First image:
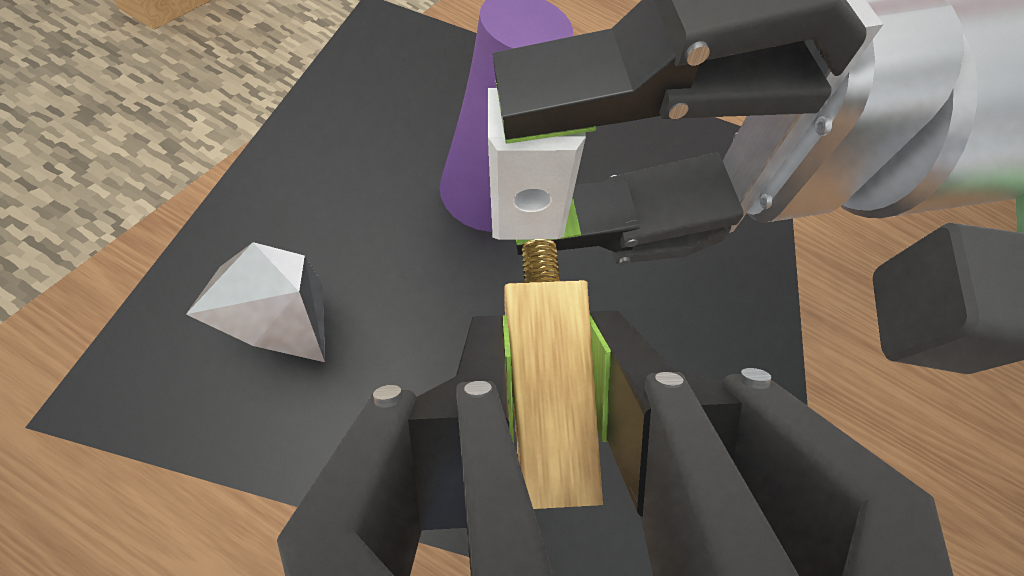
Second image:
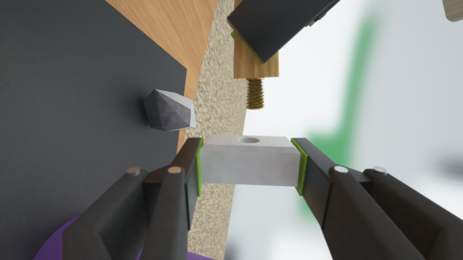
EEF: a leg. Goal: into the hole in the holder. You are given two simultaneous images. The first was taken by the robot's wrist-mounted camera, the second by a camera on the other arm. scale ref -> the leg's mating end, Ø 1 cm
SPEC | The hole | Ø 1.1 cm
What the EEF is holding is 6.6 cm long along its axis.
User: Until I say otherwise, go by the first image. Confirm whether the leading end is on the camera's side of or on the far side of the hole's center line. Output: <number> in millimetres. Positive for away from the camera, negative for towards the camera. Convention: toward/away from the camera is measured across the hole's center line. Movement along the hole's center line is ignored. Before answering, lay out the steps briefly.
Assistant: The first image: leading end at [539, 246], hole at [532, 200]
The second image: leading end at [255, 108], hole at [249, 140]
Let g be the gap along the axis, d the offset away from the first image's camera, and s the offset to the right in the first image
s ≈ 1.3 mm
In the first image it looks 12.7 mm out along the axis: 0.81 g + 0.59 d = 12.7
In the second image it looks 2.5 mm across the axis (right is positive): -0.99 d + 0.13 s = 2.5
Solving: g = 17.4 mm, d = -2.4 mm
Final answer: -2.4
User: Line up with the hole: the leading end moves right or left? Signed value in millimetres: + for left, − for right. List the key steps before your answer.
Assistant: Leading end at [539, 246], hole at [532, 200]
Gap along the axis ≈ 17.4 mm
Pushed straight in, it lands at [536, 195]
Its miss has a component of 4.4 px right
Scale that way ≈ 3.33 px/mm
Offset = 4.4 / 3.33 = 1.3 mm
Final answer: 1.3
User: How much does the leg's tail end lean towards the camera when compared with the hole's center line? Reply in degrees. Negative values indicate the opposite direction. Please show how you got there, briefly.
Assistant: If it were straight, the leg would be seen about 60° from end-on
It's seen about 63° from end-on
Its tail end leans 63 - 60 = 3° away from the camera, so its leading end points towards the camera
Final answer: -3
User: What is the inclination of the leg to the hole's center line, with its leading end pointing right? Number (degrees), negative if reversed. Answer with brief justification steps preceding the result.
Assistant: Leading end at [539, 246]
50 mm back along its center line: [554, 431]
If it were straight, that would be at [548, 430]
The difference has a component of 5.7 px right
At about 4.23 px/mm, that's 5.7 / 4.23 = 1.3 mm
Its tail end leans asin(1.3 / 50) = 1° that way, so its leading end points left
Final answer: -1
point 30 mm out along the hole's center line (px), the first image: [536, 290]
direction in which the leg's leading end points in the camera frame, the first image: [-0.05, -0.92, 0.38]
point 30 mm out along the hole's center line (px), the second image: [251, 83]
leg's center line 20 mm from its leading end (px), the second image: [255, 68]
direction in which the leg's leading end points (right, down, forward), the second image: [0.04, 0.97, 0.25]
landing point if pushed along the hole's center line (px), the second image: [253, 140]
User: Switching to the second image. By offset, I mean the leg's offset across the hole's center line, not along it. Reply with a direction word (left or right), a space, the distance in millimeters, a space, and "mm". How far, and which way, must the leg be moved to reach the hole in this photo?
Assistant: left 2.5 mm
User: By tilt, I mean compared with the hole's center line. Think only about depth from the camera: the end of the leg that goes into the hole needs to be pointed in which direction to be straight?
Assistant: Toward the camera
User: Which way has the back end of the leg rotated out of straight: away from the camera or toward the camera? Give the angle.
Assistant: Toward the camera, 2°
